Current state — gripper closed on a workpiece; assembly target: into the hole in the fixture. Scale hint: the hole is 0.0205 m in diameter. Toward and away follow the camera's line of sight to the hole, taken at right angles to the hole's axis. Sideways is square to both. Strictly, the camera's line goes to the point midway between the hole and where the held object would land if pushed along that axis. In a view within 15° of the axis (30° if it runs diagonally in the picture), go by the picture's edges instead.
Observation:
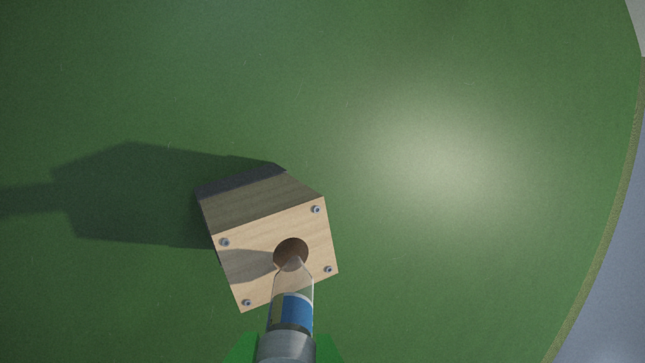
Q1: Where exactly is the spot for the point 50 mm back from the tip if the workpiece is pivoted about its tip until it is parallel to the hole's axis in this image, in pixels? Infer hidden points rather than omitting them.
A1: (341,310)
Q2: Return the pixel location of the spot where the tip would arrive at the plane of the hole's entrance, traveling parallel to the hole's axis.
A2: (294,257)
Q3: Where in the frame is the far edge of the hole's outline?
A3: (301,266)
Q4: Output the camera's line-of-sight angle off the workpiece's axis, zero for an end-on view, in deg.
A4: 40.4°
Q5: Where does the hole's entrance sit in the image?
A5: (291,255)
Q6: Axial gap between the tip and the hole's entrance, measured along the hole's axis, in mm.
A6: 1.3 mm
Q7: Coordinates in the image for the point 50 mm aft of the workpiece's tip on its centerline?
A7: (288,334)
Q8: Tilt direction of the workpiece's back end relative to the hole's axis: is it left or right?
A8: Left
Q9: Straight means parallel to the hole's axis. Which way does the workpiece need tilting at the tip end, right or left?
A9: Left
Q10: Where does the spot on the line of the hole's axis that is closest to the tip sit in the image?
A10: (291,256)
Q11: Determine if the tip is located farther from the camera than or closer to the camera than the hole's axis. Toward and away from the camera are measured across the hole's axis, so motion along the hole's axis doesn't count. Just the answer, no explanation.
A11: Farther
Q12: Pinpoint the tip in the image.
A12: (295,258)
